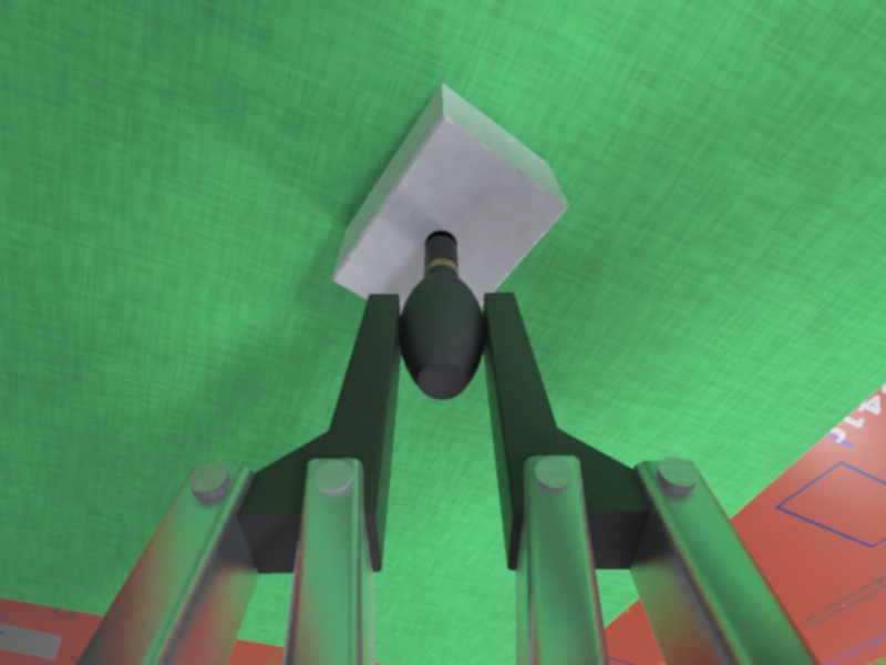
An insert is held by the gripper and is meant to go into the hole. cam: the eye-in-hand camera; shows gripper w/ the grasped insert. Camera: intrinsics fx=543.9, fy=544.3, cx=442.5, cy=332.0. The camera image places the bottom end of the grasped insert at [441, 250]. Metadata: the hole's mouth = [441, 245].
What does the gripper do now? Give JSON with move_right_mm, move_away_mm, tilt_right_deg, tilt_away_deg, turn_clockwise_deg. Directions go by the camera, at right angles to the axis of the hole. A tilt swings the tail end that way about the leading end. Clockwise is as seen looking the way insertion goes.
{"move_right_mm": 0.0, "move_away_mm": 0.0, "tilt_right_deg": 0, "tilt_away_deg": 0, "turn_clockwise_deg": 0}

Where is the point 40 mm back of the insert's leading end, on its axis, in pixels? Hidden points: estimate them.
[442, 347]

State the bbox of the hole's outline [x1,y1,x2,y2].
[424, 229, 457, 259]

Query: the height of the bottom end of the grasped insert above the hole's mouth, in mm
3 mm

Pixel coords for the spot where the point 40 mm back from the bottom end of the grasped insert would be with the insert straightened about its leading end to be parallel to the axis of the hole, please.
[442, 347]

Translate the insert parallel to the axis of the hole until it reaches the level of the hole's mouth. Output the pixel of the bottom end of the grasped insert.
[441, 245]

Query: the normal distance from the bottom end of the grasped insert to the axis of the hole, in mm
0 mm
